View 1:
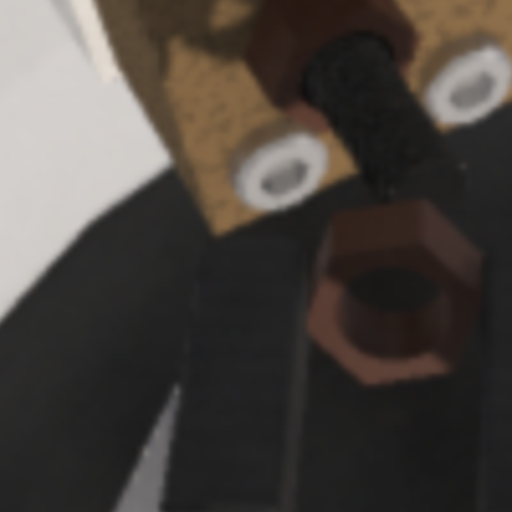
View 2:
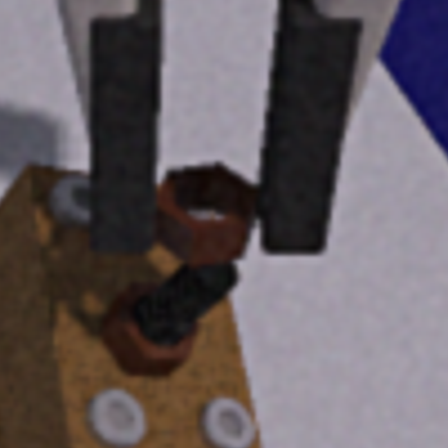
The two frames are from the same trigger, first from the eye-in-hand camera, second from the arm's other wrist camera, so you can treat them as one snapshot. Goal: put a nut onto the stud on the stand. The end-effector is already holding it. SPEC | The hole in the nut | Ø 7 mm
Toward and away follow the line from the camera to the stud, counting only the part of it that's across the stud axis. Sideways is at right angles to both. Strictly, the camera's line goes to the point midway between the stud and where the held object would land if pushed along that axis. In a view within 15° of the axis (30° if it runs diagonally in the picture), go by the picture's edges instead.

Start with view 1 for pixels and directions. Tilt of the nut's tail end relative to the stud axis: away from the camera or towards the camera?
Towards

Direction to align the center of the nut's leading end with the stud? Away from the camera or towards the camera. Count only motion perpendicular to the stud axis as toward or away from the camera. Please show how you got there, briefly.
View 1: leading end at (395, 267), stud at (428, 195)
View 2: leading end at (203, 234), stud at (217, 268)
Let g be the gap along the axis, d the offset away from view 1's camera, and s the offset to the right in view 1
s ≈ -4.2 mm
In view 1 it looks 2.6 mm out along the axis: 0.8 g + 0.61 d + 0.01 s = 2.6
In view 2 it looks -3.5 mm across the axis (down is positive): 0.88 d + 0.47 s = -3.5
Solving: g = 4.6 mm, d = -1.7 mm
So: Away

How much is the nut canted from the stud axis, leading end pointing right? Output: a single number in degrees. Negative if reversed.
18

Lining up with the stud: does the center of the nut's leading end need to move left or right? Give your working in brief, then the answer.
Leading end at (395, 267), stud at (428, 195)
Gap along the axis ≈ 4.6 mm
Pushed straight on, it lands at (363, 217)
Its miss has a component of 66.0 px left
Scale that way ≈ 15.85 px/mm
Offset = 66.0 / 15.85 = 4.2 mm
So: Right
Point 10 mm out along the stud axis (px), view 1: (500, 304)
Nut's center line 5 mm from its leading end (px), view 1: (393, 313)
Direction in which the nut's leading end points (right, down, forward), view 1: [-0.06, -0.59, 0.81]
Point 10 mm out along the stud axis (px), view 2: (270, 219)
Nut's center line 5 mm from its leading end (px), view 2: (206, 195)
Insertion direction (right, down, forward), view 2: [-0.46, 0.41, 0.79]
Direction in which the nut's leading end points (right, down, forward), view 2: [0.00, 0.67, 0.74]
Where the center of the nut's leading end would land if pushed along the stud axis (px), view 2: (180, 256)

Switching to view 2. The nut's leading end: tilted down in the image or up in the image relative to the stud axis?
Down
